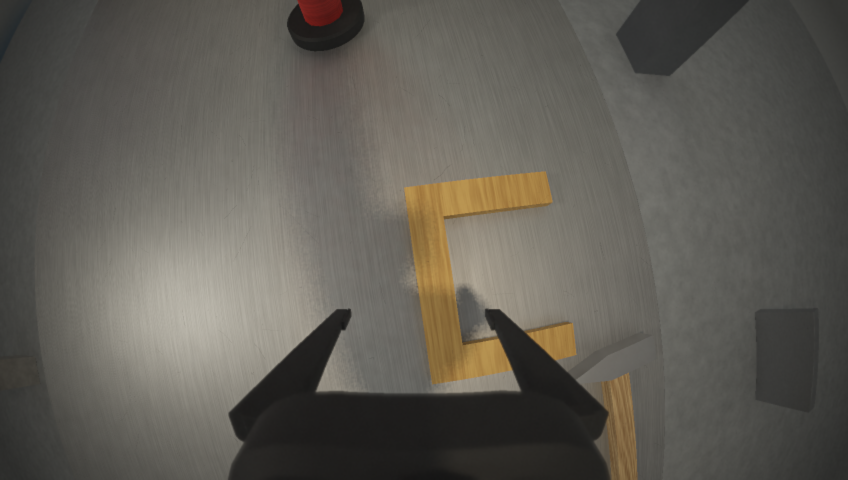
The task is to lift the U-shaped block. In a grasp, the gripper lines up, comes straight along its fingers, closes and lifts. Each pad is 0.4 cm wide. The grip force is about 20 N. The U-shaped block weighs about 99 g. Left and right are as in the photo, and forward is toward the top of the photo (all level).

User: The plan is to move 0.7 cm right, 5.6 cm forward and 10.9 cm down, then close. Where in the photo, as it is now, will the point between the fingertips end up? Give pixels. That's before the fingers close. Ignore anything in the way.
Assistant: (426, 236)

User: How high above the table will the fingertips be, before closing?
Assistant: 1.9 cm

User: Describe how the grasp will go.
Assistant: The fingers miss it, and close on air.

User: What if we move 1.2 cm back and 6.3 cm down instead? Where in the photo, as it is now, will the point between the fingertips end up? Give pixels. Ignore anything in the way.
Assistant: (418, 324)

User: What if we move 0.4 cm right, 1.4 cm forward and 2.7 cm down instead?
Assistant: (425, 285)

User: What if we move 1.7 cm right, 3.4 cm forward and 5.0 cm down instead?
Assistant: (445, 256)

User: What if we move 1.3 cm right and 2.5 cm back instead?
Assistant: (444, 362)
